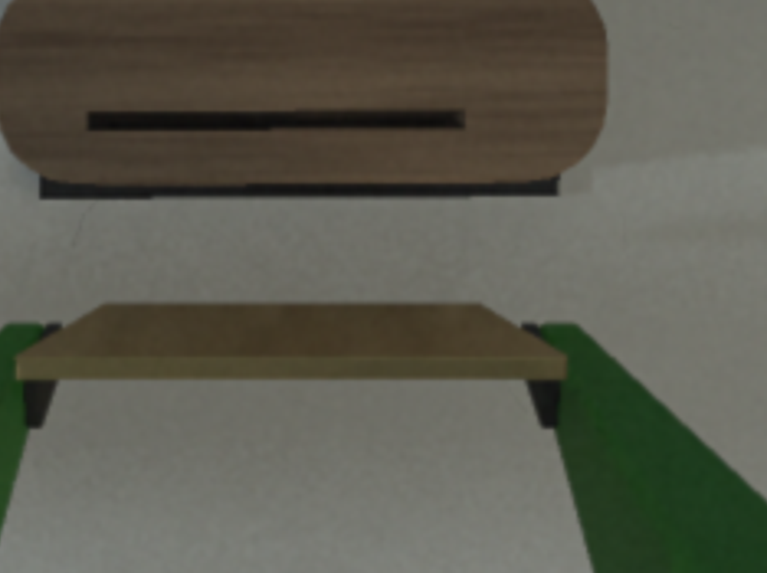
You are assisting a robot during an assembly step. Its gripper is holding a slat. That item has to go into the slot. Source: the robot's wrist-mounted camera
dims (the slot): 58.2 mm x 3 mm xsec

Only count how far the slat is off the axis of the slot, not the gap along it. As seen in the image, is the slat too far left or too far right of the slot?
Too far right

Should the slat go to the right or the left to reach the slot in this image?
The left

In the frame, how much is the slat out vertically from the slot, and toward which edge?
29 mm, toward the bottom edge
